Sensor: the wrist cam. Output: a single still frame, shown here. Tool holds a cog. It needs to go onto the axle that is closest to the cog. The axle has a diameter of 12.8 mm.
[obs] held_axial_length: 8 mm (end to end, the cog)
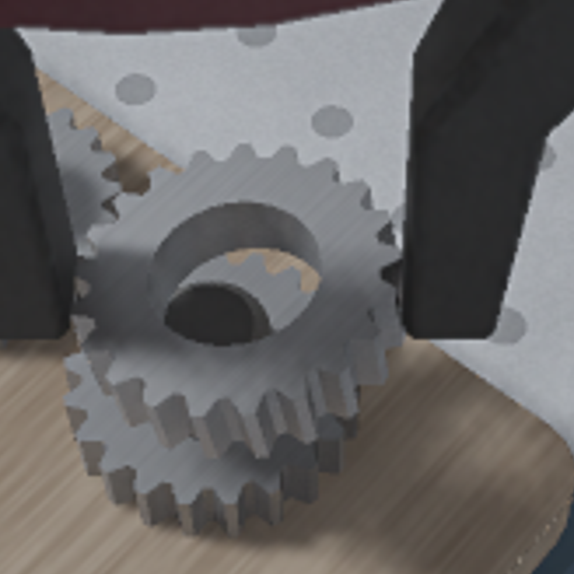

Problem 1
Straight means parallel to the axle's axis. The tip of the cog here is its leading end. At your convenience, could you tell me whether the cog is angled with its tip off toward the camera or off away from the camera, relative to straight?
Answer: Toward

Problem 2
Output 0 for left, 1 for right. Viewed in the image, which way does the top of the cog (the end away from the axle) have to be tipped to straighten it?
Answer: 1

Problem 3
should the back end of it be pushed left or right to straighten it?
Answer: right

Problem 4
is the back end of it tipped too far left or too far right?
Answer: left

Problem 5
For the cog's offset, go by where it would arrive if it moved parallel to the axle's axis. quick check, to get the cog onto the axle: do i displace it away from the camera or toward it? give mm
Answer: away from the camera, 3.3 mm

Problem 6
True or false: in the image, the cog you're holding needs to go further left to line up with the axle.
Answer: True

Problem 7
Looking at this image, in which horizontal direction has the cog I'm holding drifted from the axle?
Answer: To the right.

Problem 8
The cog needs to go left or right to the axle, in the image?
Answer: Left
